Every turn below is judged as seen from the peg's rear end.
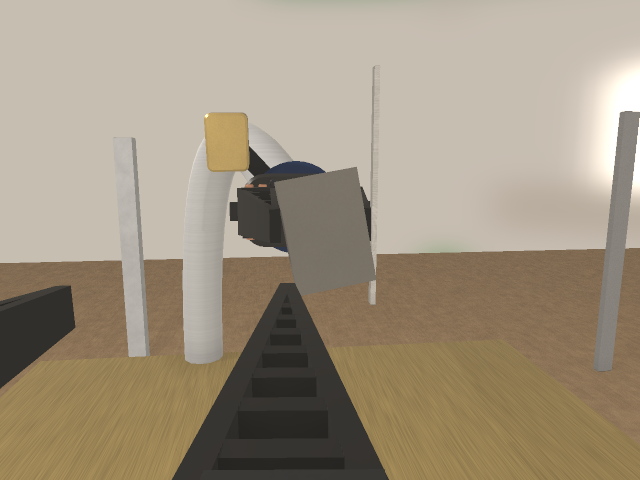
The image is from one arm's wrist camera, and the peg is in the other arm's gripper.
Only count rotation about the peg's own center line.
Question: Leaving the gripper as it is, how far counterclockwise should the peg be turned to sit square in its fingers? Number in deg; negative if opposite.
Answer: 10
